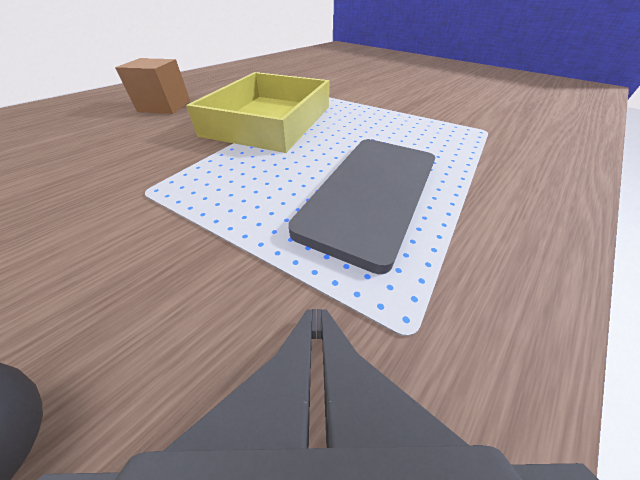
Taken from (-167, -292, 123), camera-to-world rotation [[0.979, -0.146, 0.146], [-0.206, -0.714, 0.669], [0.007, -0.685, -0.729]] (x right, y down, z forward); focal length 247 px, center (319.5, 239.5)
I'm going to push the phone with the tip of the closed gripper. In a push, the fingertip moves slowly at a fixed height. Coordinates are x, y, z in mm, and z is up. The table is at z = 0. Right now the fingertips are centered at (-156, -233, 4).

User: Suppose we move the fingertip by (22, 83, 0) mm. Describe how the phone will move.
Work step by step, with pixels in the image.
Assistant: The push goes from (316, 312) to (323, 207).
In the image, it goes mostly up.
The center of mass is at (372, 189).
The push's line passes left of the center of mass.
Pushing up, left of the center of mass, turns it clockwise.
Answer: It slides, and turns clockwise by about 15° (seen from above).
